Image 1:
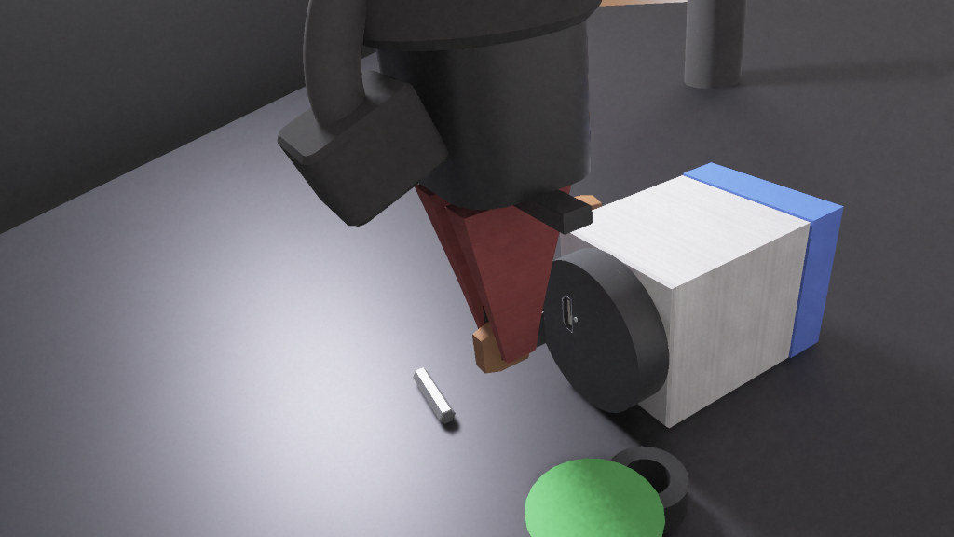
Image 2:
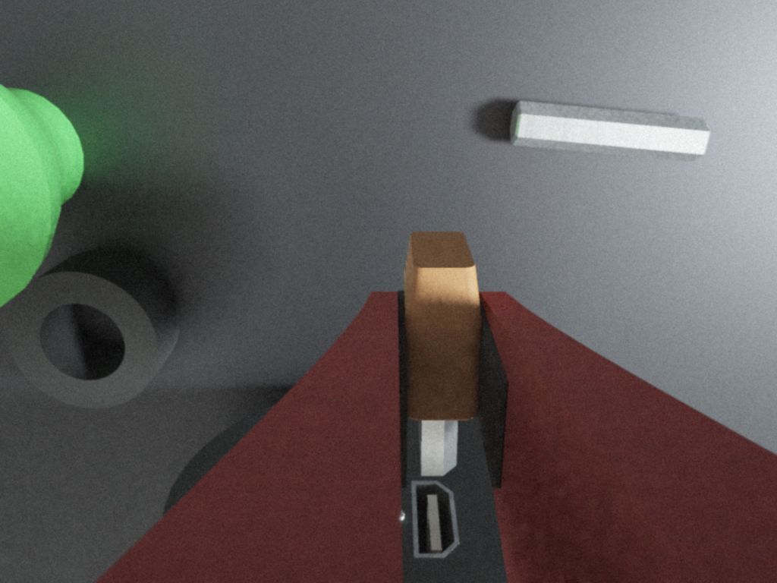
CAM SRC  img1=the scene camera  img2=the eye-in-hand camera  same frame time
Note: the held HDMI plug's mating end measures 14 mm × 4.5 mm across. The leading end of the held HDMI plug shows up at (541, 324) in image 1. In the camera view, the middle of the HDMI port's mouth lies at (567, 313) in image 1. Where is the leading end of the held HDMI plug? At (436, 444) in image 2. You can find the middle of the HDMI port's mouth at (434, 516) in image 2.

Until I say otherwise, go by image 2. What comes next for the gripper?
It's lined up and straight, so slide it straight in.
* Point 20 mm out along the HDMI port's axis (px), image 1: (523, 333)
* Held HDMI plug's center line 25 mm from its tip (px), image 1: (484, 351)
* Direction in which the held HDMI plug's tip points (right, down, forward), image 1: [0.85, -0.34, 0.40]
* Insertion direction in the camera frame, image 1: [0.85, -0.34, 0.40]
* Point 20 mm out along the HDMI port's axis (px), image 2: (437, 391)
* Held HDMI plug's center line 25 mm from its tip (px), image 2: (439, 268)
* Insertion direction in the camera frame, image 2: [0.01, 0.93, 0.36]
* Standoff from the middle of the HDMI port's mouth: 12 mm
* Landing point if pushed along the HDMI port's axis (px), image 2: (434, 516)
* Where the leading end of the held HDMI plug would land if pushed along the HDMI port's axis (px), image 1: (567, 313)
